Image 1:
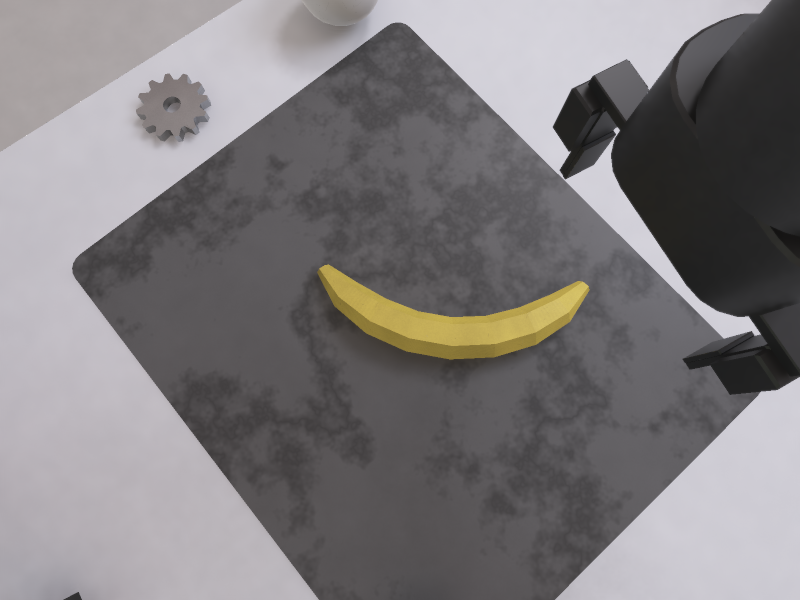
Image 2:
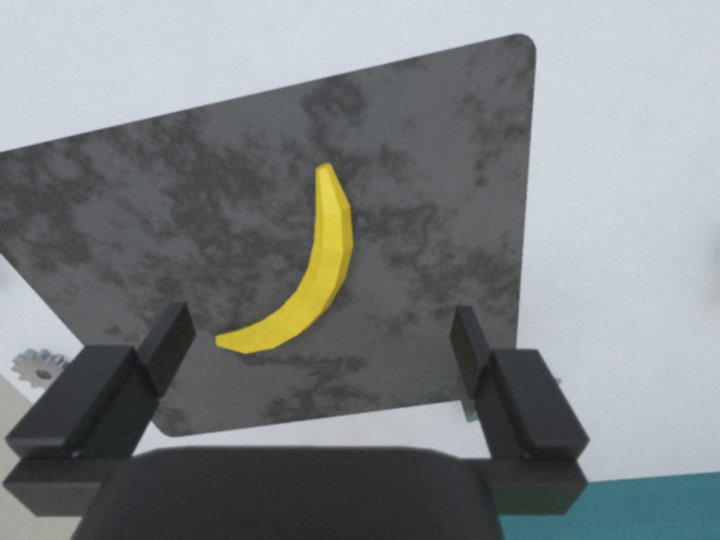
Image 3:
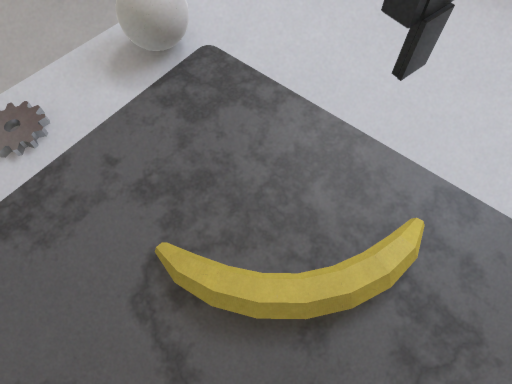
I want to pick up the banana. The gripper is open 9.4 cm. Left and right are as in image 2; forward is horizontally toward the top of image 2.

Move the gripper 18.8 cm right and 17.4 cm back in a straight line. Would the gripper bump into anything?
No
